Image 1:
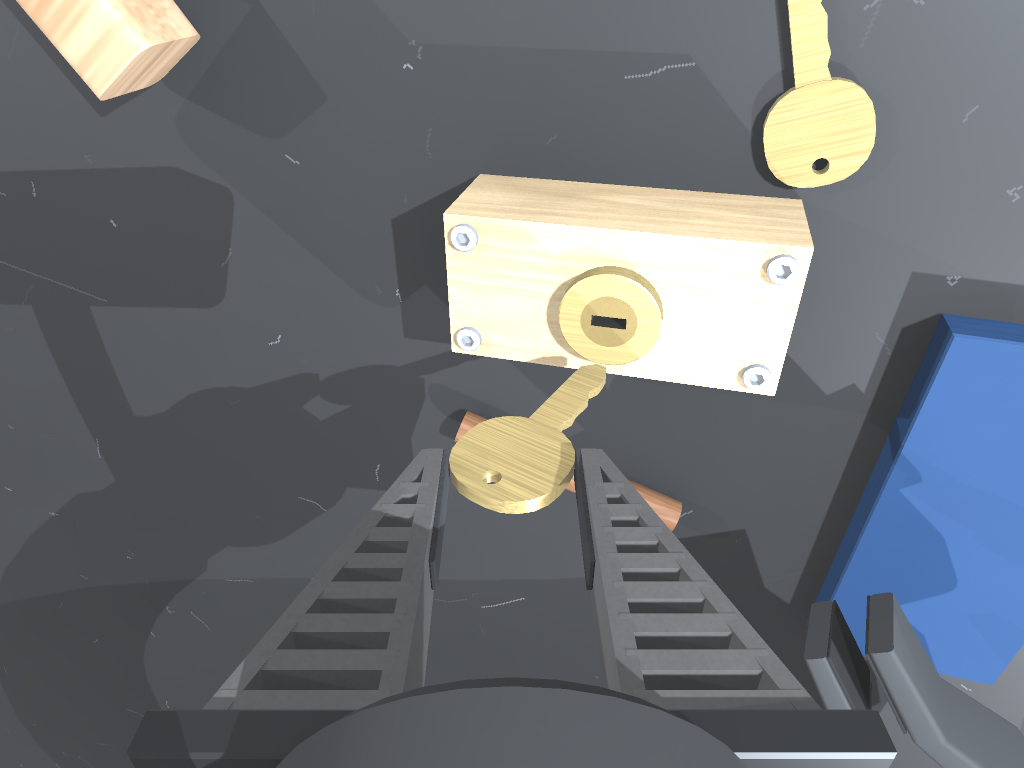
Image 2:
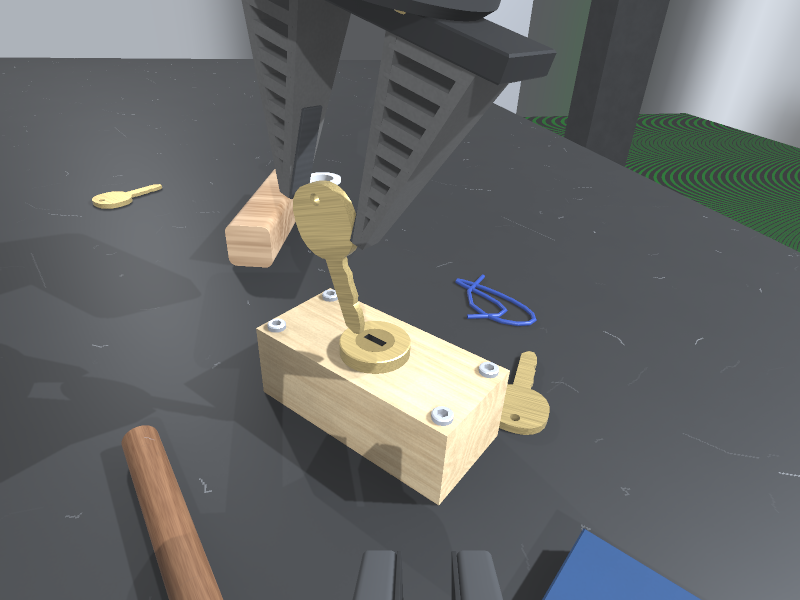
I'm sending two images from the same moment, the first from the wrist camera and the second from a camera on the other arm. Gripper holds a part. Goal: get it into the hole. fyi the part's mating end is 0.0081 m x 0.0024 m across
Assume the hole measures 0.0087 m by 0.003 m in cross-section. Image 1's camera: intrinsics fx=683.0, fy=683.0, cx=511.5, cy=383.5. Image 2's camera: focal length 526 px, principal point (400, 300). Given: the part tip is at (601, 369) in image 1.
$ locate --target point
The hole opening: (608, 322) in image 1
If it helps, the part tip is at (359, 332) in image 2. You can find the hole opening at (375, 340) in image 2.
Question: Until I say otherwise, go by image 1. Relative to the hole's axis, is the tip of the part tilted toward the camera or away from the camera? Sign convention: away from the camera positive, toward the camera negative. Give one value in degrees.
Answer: -5.0

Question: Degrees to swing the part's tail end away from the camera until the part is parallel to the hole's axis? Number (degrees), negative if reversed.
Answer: -5.0

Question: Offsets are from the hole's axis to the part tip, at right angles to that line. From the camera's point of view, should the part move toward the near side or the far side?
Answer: Toward the near side.

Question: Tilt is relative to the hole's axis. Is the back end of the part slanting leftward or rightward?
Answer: It slants leftward.
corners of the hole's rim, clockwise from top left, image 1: (591, 314), (626, 319), (625, 329), (590, 325)
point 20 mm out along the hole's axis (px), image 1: (596, 365)
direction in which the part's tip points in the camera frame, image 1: [0.55, -0.50, 0.66]
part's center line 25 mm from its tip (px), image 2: (338, 263)
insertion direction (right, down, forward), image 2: [-0.04, 0.85, 0.52]
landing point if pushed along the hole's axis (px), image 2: (358, 351)
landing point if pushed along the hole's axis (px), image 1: (605, 352)

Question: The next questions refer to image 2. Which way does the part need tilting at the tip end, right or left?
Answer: Left

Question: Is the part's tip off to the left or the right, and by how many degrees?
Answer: The right, 15.7°

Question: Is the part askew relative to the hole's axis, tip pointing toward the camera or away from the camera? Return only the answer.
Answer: toward

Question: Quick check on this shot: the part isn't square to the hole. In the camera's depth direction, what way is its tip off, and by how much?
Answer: Toward the camera, 11.2°

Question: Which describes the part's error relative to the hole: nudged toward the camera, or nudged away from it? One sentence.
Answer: It's nudged toward the camera.
